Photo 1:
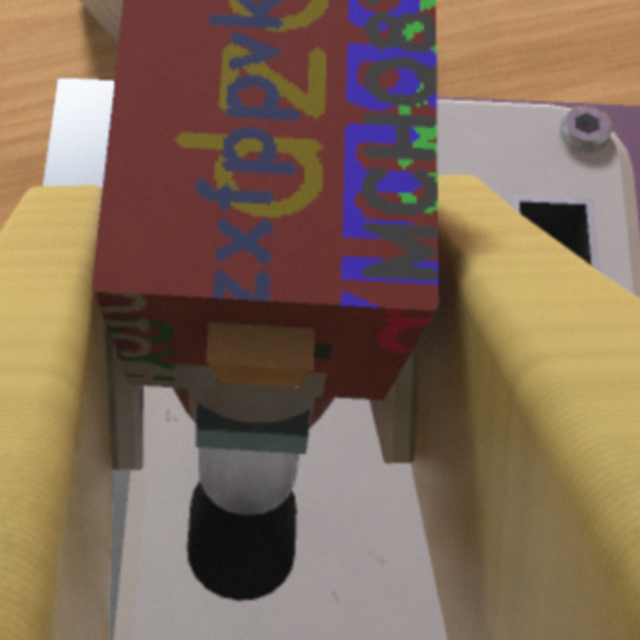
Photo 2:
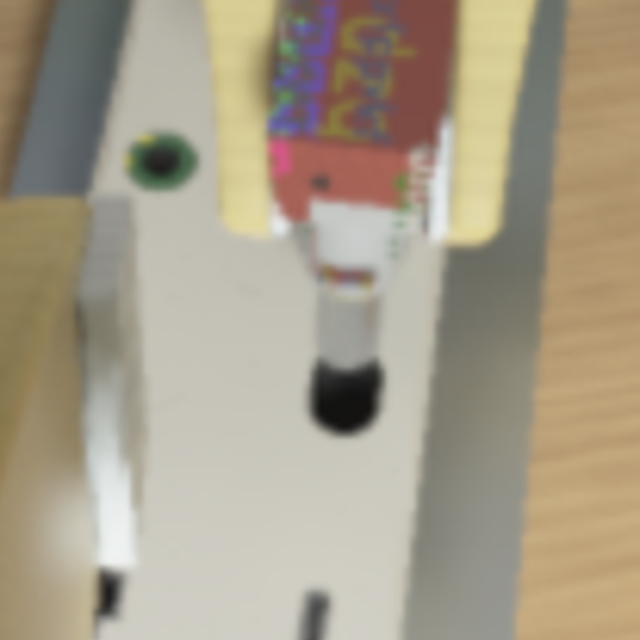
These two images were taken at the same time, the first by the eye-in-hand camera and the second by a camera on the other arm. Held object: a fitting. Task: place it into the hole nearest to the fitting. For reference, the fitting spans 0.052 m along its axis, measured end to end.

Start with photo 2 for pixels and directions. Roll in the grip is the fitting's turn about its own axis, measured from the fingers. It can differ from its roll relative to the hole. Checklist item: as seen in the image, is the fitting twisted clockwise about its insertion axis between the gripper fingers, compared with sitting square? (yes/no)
Yes
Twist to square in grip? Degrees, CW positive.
-5°
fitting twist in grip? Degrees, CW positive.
+5°
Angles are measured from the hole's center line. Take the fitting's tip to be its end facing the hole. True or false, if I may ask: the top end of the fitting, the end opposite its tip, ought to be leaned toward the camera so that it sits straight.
True
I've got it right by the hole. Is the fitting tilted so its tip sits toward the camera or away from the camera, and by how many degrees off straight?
Tip toward the camera, 6°
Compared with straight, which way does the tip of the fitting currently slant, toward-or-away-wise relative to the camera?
Toward the camera
